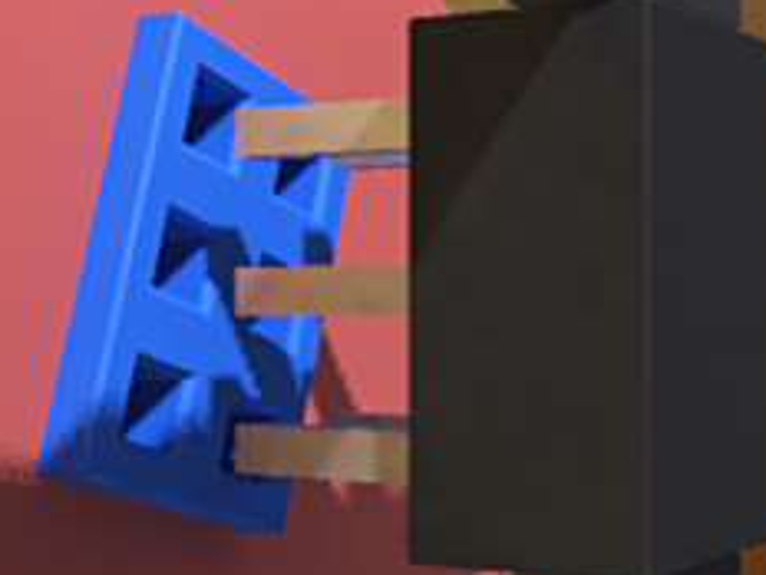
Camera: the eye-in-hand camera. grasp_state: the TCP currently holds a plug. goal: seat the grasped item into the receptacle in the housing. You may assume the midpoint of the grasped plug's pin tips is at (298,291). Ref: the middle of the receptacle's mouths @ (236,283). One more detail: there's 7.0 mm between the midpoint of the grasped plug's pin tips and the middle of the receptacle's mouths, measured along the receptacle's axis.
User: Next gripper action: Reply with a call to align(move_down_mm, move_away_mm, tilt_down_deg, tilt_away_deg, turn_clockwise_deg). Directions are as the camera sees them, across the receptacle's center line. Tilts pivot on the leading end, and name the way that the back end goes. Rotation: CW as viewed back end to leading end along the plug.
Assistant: align(-0.6, 0.8, 0, 0, 17)
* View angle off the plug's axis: 53°
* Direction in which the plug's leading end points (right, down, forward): [-0.87, 0.00, 0.49]
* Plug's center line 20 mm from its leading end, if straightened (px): (514,291)
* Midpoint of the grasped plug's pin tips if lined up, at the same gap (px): (304,283)
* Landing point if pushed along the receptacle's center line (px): (230,291)
